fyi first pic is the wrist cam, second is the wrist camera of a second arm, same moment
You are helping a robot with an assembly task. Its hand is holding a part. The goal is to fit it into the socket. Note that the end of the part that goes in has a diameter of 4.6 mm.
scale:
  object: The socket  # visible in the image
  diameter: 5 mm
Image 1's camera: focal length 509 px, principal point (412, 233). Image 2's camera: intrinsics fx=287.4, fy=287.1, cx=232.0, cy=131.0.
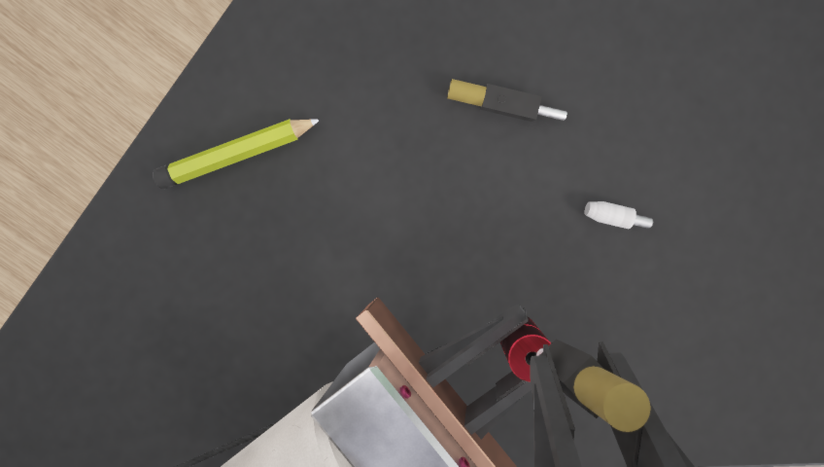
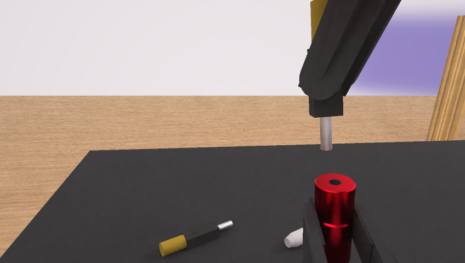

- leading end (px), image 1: (543, 355)
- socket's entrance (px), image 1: (532, 358)
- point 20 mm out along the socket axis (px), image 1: (543, 377)
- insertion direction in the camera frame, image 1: [0.07, -0.04, 1.00]
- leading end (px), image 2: (326, 149)
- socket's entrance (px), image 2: (334, 182)
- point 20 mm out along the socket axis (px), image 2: (337, 138)
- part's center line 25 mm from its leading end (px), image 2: (325, 90)
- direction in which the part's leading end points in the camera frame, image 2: [0.08, 0.98, 0.19]
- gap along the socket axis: 13.8 mm
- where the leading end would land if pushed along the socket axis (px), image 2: (325, 177)
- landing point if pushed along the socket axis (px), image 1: (535, 344)

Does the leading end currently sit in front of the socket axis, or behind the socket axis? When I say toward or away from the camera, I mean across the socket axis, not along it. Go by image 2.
behind

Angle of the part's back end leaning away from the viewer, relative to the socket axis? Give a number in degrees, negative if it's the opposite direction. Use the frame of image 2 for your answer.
7

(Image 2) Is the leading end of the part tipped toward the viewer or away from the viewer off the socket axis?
toward

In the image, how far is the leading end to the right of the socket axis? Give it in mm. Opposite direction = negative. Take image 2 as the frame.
-4.1

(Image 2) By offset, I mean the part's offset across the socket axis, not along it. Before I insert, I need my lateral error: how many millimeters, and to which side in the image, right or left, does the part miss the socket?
4.1 mm, left
